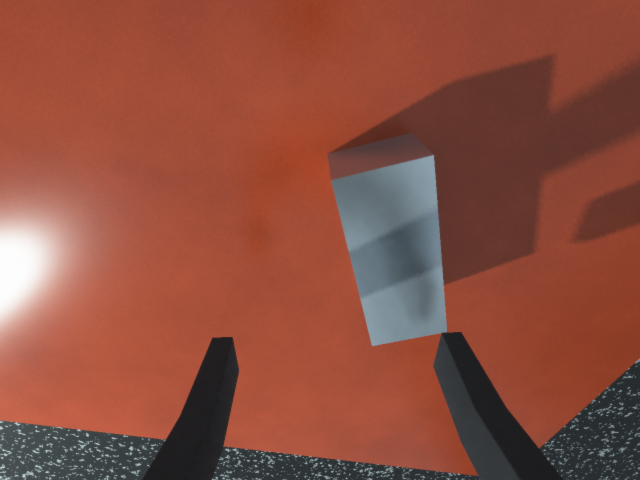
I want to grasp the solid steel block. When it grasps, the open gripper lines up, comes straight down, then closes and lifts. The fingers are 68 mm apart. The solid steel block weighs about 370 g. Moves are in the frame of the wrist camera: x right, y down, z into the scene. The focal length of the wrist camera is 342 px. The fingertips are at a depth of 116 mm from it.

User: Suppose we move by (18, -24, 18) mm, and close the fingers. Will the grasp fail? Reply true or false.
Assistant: false

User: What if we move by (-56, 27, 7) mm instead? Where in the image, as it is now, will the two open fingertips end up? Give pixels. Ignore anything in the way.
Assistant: (83, 424) and (274, 419)

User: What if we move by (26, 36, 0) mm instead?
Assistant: (312, 462) and (512, 456)

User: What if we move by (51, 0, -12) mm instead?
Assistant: (396, 368) and (618, 363)

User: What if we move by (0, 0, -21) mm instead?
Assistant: (217, 380) and (462, 374)

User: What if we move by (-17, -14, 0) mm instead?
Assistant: (186, 313) and (387, 309)

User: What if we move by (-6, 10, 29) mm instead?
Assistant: (239, 355) and (400, 352)

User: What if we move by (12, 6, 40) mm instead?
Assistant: (283, 337) and (432, 334)
